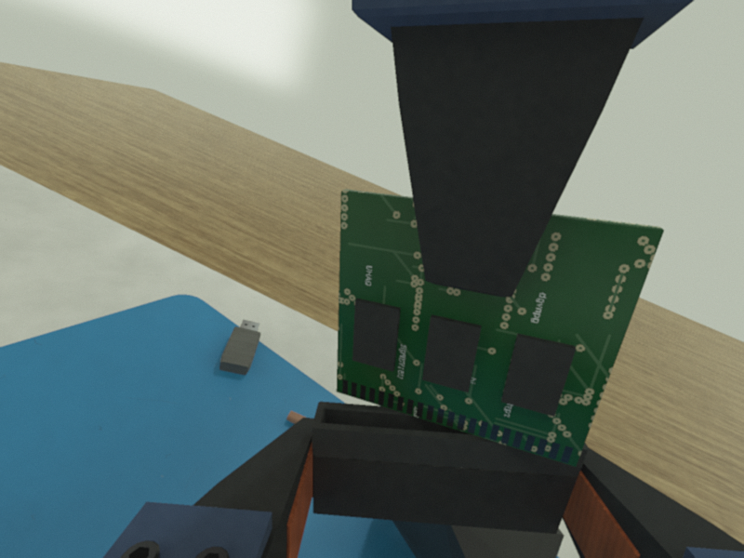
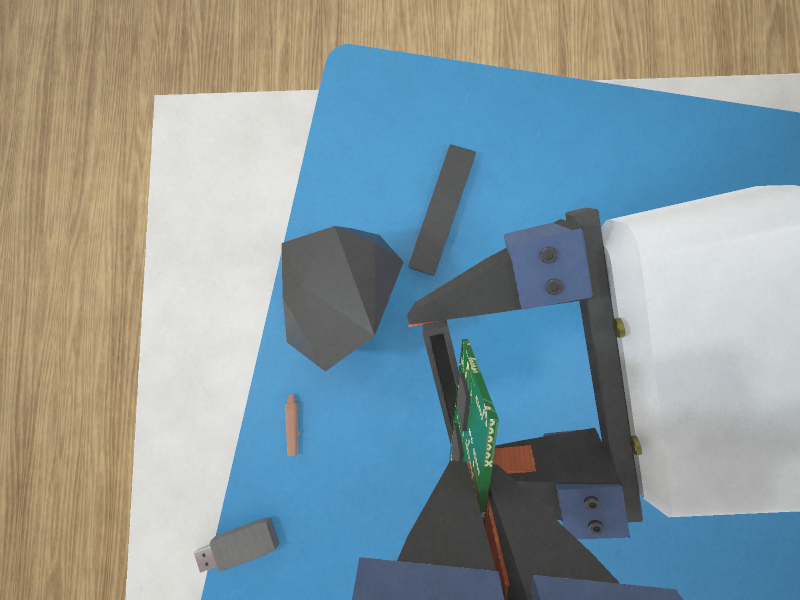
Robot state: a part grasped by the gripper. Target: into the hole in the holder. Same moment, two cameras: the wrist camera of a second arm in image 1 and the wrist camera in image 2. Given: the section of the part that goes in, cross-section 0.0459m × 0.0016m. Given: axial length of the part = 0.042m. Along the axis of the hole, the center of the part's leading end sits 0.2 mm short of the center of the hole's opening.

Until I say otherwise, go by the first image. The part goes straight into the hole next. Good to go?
No. Twist the part 18.3° counterclockwise, as seen from its tail end. Then push it straight in.
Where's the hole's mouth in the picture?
[446, 424]
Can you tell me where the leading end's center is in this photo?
[444, 423]
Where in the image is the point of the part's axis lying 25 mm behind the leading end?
[464, 309]
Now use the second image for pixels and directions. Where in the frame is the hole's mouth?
[455, 413]
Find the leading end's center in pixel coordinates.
[456, 415]
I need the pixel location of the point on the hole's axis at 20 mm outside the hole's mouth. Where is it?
[463, 456]
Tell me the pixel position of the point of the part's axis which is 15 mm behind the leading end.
[462, 446]
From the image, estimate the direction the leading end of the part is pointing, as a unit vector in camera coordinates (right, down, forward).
[0.05, -0.22, 0.97]
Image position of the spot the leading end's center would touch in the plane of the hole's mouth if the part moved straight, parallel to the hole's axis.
[456, 414]
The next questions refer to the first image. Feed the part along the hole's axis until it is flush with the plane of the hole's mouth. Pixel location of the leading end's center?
[444, 424]
